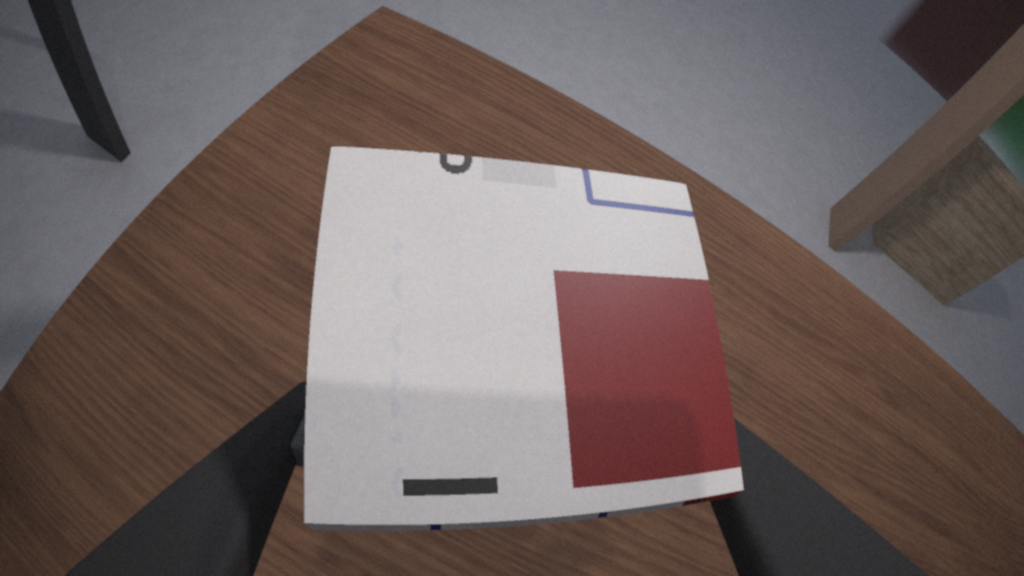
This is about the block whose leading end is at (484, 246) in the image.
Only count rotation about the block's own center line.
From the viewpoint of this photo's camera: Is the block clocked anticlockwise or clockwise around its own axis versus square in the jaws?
Clockwise

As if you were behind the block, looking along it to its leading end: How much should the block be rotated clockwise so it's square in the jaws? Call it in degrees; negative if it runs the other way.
-13
